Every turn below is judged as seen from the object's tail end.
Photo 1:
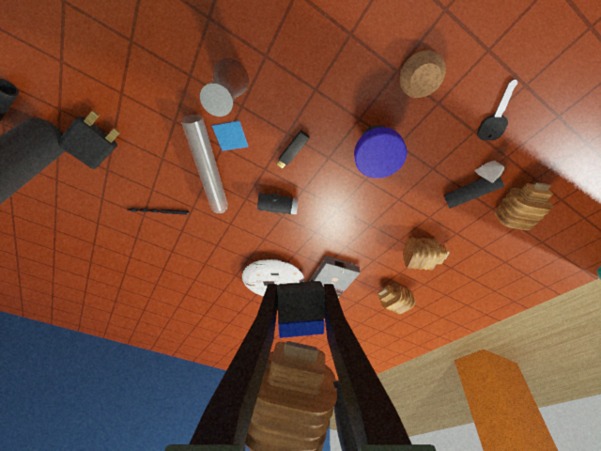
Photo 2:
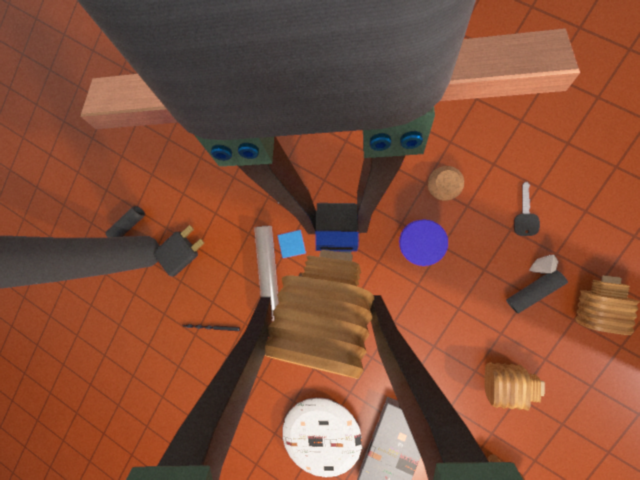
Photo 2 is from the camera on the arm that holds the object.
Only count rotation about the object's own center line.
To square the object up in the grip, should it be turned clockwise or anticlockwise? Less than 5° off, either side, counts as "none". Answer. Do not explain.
Clockwise

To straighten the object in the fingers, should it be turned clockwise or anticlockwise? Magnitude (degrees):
12° clockwise
